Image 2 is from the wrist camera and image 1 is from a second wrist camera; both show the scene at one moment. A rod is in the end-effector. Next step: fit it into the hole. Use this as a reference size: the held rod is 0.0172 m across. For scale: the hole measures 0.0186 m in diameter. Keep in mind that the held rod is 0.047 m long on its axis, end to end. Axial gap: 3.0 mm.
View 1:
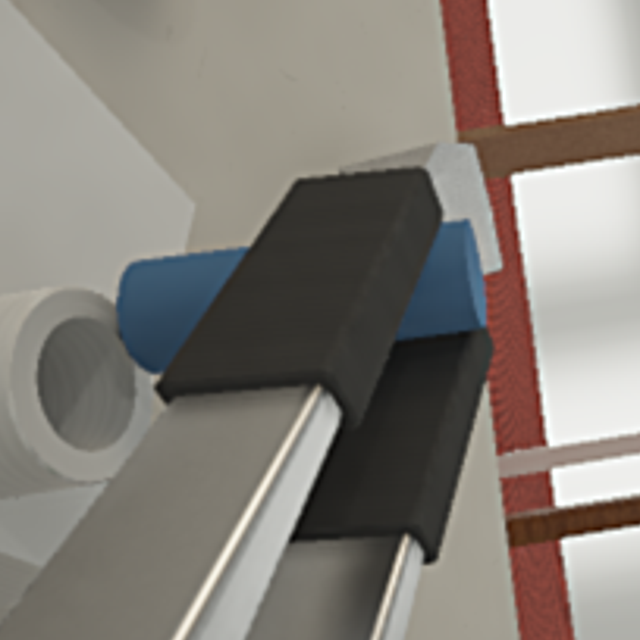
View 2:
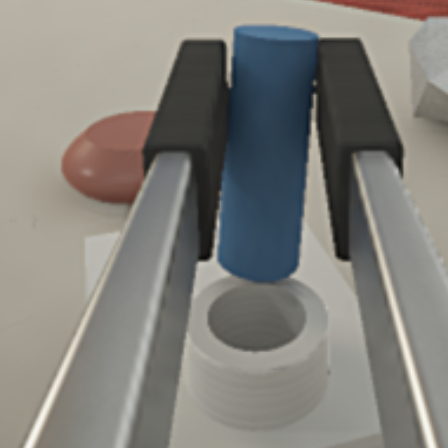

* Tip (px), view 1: (150,317)
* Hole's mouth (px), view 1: (90,383)
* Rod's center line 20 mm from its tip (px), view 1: (291,298)
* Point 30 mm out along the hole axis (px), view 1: (310,348)
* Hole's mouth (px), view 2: (256,315)
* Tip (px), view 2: (258,258)
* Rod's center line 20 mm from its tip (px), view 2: (265,164)
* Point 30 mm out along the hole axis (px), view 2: (255,163)
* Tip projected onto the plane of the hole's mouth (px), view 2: (258,271)
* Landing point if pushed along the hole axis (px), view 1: (129,320)
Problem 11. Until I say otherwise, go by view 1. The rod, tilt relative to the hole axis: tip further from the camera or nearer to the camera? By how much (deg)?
6.2° nearer
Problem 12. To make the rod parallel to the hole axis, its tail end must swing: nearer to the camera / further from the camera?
Nearer
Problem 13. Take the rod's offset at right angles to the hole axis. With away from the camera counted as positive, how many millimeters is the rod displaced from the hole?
10.4 mm
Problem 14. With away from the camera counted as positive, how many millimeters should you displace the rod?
-10.4 mm
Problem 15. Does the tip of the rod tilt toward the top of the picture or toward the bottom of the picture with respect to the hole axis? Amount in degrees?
1.3° up
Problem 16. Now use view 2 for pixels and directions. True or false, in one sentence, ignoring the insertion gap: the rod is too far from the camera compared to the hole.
True, it is too far from the camera.
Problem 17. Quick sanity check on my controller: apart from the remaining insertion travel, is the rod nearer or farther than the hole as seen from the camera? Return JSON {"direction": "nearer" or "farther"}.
{"direction": "farther"}
